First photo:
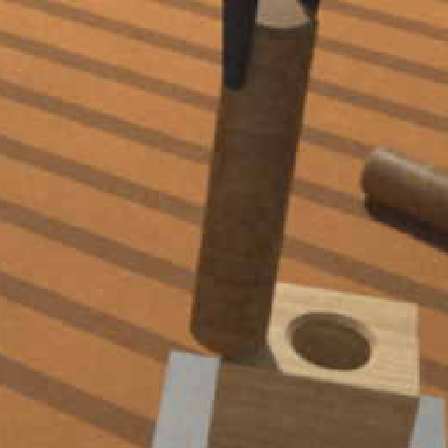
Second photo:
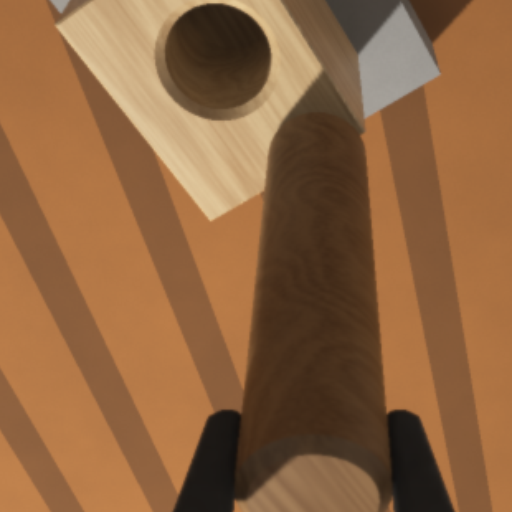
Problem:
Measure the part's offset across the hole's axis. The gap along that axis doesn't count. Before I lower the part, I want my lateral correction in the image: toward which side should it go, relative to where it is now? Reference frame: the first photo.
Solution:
The right.
